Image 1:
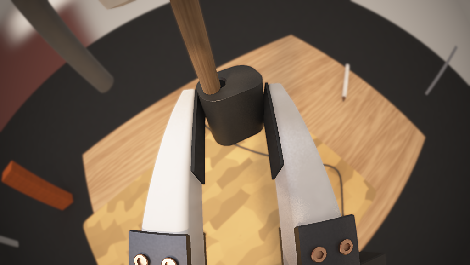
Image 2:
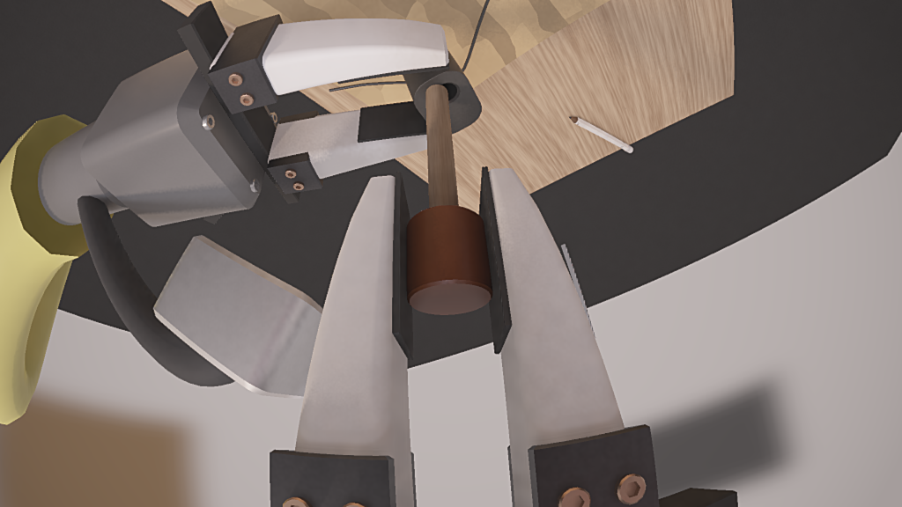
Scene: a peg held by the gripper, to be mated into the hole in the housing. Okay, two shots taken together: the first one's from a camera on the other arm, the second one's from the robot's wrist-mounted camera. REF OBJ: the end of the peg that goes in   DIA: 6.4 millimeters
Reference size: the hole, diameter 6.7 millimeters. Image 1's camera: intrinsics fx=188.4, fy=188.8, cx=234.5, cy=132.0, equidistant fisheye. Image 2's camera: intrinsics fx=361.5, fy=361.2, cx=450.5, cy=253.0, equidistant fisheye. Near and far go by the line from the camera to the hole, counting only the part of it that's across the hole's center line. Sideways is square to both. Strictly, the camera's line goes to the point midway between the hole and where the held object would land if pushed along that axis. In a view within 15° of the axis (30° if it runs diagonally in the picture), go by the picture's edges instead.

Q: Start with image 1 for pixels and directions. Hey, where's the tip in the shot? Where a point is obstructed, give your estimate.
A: (211, 87)

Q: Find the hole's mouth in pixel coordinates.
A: (216, 83)

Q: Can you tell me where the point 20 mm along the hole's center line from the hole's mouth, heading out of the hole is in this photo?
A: (204, 32)

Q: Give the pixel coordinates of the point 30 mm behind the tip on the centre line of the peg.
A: (187, 10)

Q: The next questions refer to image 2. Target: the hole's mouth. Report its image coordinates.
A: (447, 93)

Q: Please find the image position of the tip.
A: (436, 93)

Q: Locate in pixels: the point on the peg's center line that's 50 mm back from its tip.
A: (445, 235)

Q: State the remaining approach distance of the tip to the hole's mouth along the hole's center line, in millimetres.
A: 1 mm

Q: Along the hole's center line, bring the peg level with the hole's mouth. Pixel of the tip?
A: (435, 91)

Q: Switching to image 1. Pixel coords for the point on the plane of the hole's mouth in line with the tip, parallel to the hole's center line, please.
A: (212, 89)

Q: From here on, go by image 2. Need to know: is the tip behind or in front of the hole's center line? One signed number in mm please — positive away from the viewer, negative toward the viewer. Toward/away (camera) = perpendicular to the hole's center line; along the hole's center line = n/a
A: -2
